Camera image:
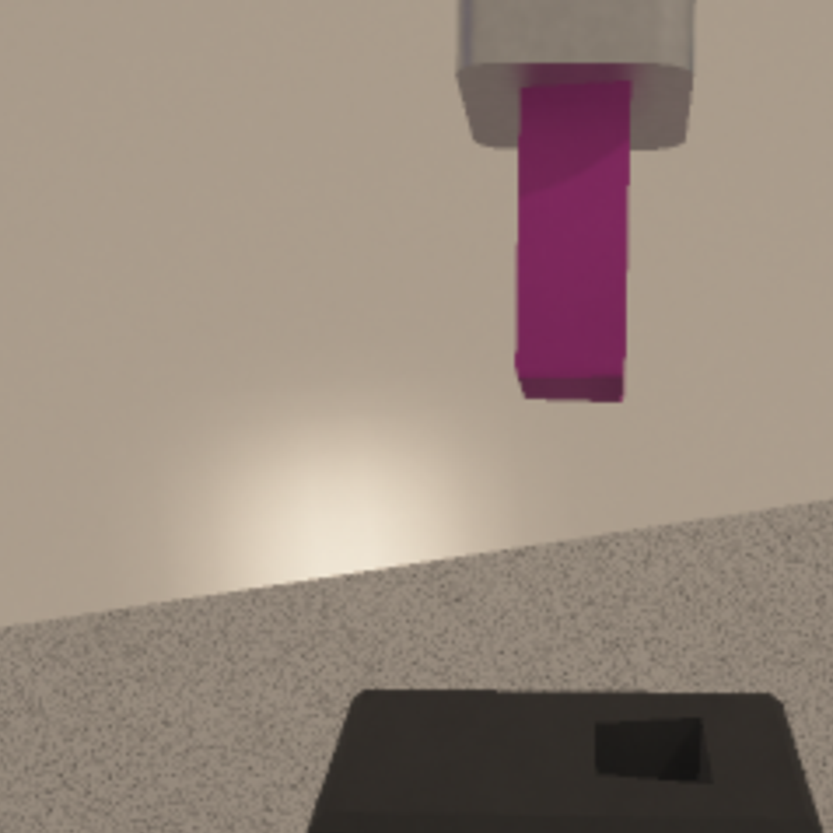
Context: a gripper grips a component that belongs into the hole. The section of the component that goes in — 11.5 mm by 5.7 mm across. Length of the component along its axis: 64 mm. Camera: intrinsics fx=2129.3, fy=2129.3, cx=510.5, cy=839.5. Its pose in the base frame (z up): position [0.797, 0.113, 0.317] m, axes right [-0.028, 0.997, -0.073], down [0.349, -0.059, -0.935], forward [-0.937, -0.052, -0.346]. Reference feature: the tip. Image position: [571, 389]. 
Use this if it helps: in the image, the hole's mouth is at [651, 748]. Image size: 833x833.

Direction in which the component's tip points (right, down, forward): [-0.02, 1.00, 0.08]
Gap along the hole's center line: 1.9 cm
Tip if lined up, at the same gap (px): [660, 402]
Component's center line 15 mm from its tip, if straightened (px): [575, 93]
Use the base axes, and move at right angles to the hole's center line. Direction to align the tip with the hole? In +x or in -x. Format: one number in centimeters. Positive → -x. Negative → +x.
-0.4
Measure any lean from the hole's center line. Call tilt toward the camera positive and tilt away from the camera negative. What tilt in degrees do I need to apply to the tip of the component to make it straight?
-16°
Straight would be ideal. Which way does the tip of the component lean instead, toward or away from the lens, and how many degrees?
Toward the lens, 16°
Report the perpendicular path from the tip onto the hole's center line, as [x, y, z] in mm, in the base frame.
[4.2, 4.6, -0.3]
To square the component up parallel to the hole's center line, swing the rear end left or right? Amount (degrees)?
0°
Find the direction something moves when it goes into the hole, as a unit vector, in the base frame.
[0.00, -0.08, -1.00]
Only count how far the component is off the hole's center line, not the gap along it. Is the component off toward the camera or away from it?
away
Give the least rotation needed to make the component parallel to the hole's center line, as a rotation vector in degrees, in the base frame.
[0, 16, -1]
